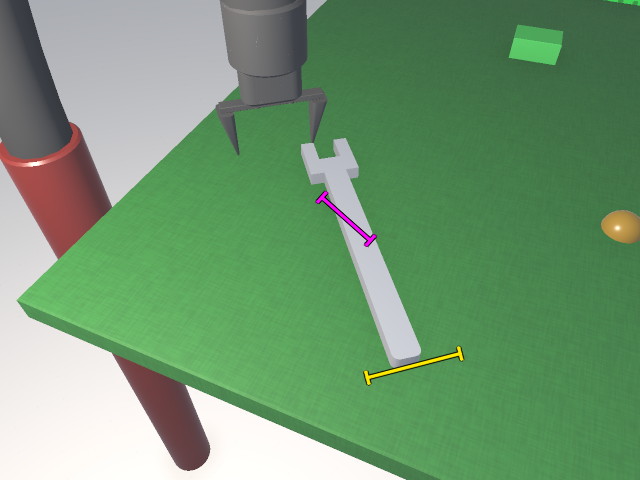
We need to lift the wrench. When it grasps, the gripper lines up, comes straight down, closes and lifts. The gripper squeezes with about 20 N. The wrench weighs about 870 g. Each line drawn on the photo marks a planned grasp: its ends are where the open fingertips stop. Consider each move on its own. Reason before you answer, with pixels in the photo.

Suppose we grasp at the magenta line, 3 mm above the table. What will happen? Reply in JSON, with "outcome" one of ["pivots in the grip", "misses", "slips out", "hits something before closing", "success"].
Open fingertips: (321, 197) and (370, 240)
Way in: a finger hits the wrench at (369, 233).
Answer: {"outcome": "hits something before closing"}

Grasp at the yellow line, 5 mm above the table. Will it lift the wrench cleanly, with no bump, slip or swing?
Open fingertips: (367, 377) and (460, 353)
Way in: clear.
The fingers overlap it by 9 mm from their tips.
They meet a corner or a slope.
That's too steep for friction to hold.
Answer: No.
